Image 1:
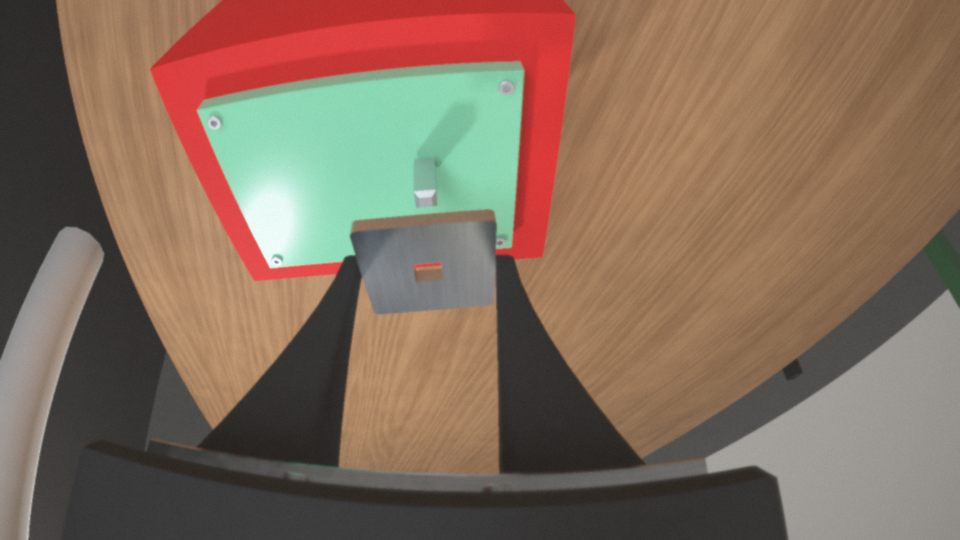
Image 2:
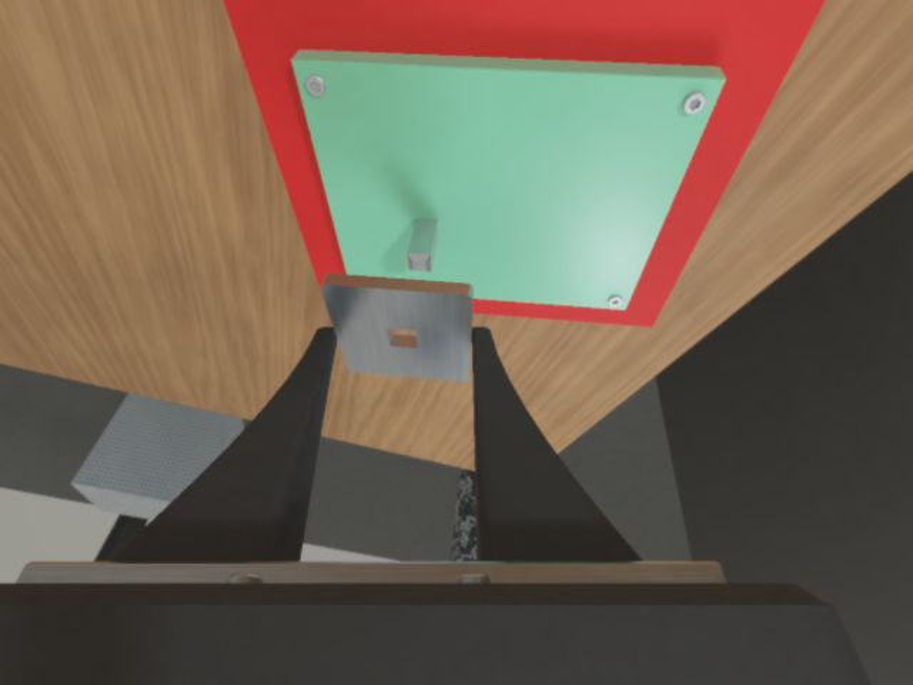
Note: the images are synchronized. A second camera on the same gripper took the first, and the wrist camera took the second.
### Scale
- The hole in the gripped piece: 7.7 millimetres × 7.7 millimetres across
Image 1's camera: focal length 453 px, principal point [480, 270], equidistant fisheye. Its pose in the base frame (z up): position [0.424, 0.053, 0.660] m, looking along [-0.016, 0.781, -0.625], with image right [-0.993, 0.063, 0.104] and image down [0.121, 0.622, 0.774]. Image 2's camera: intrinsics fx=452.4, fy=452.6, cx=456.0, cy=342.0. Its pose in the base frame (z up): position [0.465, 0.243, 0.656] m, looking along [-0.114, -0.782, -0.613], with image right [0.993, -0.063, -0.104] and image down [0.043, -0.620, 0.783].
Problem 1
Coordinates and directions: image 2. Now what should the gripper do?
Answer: It's lined up and straight, so slide it straight on.
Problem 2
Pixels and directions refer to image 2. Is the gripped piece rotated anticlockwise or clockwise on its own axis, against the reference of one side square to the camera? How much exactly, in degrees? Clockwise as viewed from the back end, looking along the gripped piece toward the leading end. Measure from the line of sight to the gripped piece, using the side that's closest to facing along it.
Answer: 13° anticlockwise
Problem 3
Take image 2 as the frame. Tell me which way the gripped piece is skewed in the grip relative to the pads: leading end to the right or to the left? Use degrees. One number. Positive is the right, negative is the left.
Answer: 6
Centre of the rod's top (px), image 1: [425, 202]
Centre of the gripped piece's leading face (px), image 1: [428, 260]
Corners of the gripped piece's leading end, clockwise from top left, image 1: [349, 219], [494, 207], [492, 293], [375, 303]
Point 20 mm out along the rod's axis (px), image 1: [427, 249]
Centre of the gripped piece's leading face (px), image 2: [405, 326]
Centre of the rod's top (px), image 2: [418, 266]
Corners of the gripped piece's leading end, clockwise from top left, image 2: [323, 271], [474, 282], [470, 370], [351, 360]
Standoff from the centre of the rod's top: 24 mm
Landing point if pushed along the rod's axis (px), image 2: [418, 265]
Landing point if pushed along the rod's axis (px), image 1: [425, 202]
